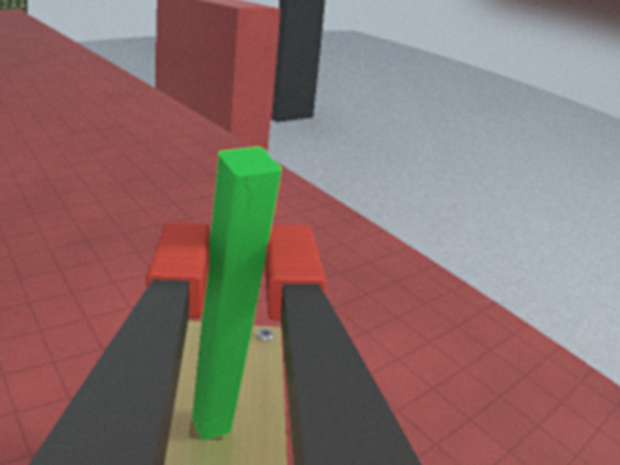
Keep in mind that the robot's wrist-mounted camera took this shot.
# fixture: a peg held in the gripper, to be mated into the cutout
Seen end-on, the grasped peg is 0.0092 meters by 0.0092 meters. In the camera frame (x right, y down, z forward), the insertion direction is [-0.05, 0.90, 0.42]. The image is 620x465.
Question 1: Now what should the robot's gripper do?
Tilt the peg's top 2° to the left and 7° away from the viewer, pivoting on its lower end. Turn it 26° clockwise, as seen from its top. Move the peg 1.3 mm to the left and 0.6 mm toward the viewer. Then guide it straight in.

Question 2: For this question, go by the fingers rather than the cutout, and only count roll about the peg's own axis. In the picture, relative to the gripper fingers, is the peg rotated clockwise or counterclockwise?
It's rotated counterclockwise.

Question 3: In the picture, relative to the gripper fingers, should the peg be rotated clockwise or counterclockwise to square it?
It should be rotated clockwise.

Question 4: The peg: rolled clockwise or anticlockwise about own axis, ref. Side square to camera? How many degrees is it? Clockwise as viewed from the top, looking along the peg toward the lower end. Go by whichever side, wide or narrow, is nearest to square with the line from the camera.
29° anticlockwise
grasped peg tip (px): (211, 424)
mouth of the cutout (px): (206, 427)
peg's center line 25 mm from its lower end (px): (219, 370)
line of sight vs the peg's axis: 33°
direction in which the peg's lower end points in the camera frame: [-0.09, 0.85, 0.53]
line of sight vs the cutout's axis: 39°

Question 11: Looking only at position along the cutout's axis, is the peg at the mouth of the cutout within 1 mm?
yes
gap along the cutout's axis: 0.8 mm
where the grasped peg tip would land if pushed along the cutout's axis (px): (211, 425)
